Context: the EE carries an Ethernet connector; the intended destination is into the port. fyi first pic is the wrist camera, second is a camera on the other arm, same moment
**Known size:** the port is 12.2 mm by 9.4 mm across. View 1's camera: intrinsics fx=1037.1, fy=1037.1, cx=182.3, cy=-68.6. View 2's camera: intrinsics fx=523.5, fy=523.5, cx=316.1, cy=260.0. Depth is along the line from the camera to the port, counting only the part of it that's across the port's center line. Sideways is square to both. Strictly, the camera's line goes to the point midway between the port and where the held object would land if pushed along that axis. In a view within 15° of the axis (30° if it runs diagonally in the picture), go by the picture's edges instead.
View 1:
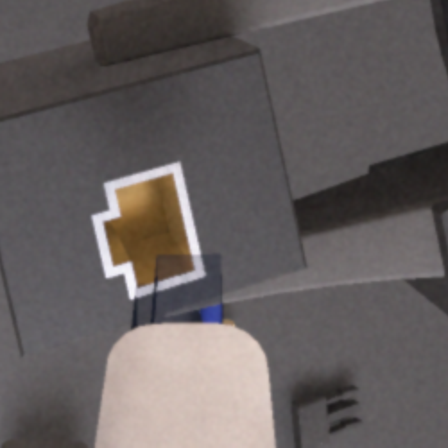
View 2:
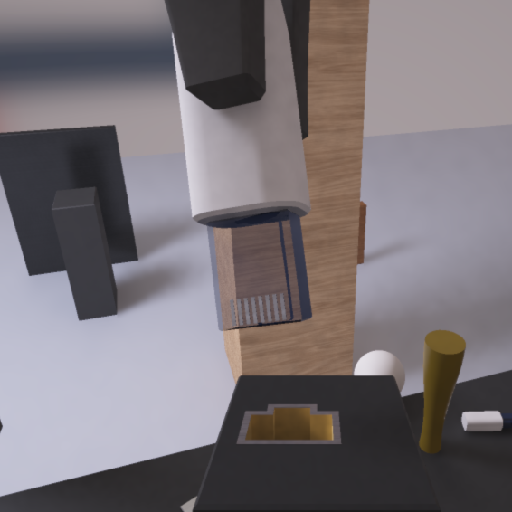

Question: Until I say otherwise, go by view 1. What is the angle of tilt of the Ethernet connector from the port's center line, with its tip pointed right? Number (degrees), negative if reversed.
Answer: 17
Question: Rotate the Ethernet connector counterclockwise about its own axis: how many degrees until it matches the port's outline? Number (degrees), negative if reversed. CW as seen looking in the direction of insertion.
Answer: 10
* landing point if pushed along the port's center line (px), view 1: (160, 255)
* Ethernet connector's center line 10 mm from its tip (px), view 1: (188, 363)
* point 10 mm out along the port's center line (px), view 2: (289, 362)
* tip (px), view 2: (267, 324)
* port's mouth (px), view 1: (155, 230)
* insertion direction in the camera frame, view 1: [-0.22, -0.02, 0.98]
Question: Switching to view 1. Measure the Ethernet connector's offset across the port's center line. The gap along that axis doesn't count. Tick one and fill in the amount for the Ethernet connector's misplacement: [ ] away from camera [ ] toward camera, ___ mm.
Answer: Away from camera, 2.9 mm
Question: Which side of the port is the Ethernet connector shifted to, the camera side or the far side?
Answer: The far side, 2.9 mm.
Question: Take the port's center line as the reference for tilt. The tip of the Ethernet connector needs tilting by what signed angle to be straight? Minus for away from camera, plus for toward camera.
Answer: -2°
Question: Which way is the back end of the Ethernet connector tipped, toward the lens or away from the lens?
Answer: Away from the lens
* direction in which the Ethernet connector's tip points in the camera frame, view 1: [0.02, -0.20, 0.98]
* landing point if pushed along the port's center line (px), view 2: (269, 427)
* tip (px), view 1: (190, 304)
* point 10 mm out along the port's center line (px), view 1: (172, 258)
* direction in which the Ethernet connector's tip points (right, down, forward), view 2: [0.13, 0.99, -0.07]
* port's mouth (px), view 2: (290, 427)
